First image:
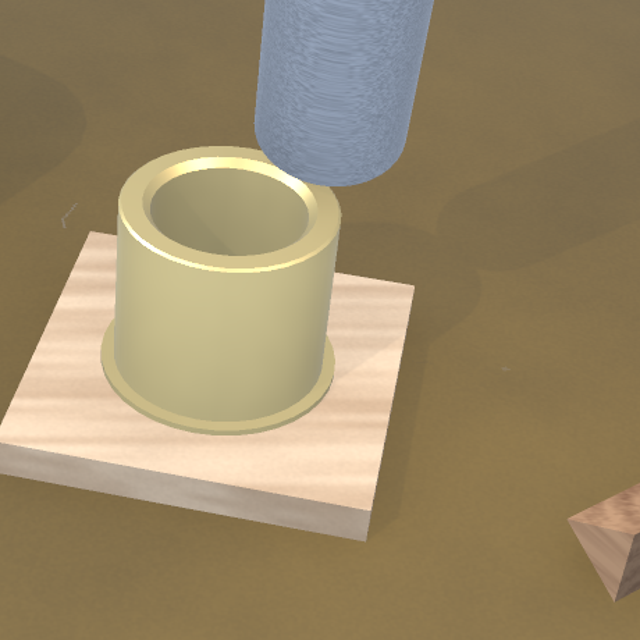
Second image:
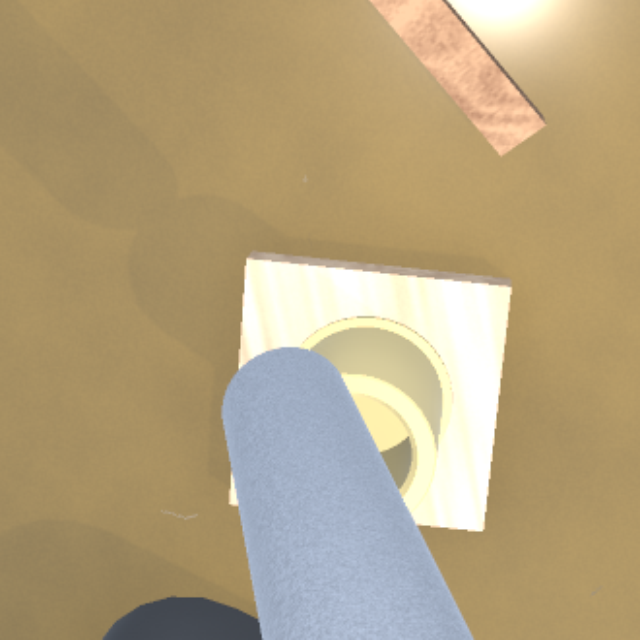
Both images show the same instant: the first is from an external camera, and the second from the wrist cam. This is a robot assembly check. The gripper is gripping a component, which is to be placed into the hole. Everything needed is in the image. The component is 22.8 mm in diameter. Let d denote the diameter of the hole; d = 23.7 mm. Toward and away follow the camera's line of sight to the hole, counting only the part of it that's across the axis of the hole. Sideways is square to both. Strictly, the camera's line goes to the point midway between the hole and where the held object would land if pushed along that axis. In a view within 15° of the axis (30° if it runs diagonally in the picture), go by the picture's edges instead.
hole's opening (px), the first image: (230, 204)
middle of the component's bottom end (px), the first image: (330, 127)
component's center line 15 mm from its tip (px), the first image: (340, 57)
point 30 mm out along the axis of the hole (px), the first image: (244, 22)
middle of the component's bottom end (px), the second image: (286, 407)
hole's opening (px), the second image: (349, 456)
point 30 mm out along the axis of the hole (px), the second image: (326, 535)
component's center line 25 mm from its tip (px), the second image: (305, 463)
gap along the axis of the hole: 8.8 mm
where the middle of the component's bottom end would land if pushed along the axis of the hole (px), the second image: (294, 389)
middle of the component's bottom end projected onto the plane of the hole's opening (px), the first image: (324, 176)
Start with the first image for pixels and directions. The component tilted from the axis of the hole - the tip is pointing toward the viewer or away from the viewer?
away
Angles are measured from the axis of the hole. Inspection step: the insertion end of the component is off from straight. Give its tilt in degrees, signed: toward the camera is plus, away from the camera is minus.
-17°
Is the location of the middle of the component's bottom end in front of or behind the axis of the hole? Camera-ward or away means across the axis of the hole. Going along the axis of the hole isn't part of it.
behind
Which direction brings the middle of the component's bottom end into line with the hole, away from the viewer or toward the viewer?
toward
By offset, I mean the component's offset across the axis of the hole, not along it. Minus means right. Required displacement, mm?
13.7 mm
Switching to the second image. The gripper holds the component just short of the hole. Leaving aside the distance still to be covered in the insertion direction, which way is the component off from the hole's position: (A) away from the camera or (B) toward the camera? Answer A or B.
B
